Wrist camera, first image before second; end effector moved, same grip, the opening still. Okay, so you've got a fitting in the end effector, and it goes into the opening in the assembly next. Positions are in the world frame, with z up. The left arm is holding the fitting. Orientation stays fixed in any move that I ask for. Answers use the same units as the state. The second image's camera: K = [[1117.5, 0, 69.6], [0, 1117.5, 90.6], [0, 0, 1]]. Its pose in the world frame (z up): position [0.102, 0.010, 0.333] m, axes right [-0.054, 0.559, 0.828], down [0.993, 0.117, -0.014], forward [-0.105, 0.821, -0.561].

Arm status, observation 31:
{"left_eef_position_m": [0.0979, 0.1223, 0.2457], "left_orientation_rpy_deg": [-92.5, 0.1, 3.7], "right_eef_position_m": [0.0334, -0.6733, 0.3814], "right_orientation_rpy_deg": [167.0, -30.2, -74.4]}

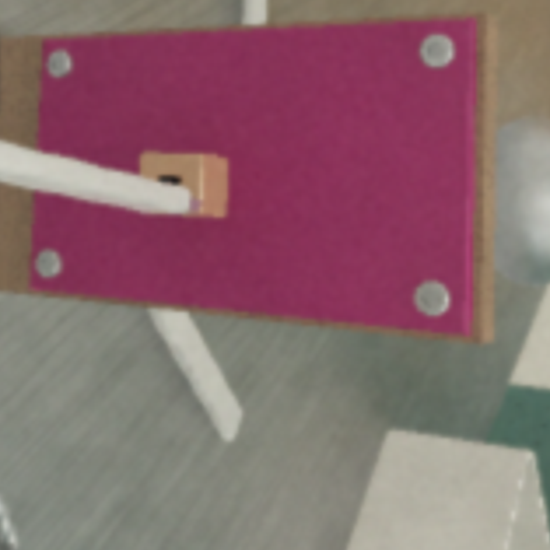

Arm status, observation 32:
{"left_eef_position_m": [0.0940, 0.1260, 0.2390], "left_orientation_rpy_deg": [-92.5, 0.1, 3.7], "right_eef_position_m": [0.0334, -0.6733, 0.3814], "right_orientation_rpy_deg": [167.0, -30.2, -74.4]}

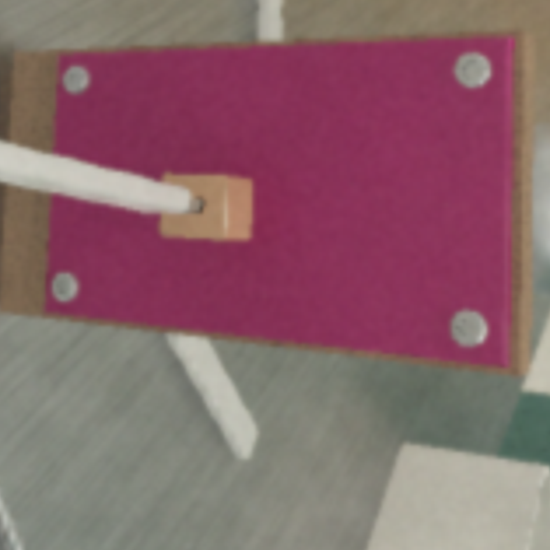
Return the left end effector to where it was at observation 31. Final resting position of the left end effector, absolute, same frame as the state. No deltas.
[0.0979, 0.1223, 0.2457]
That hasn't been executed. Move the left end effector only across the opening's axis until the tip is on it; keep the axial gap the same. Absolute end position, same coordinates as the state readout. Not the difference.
[0.0940, 0.1260, 0.2391]
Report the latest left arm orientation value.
[-92.5, 0.1, 3.7]
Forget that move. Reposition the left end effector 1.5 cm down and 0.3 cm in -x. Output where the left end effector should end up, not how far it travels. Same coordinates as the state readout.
[0.0910, 0.1260, 0.2240]
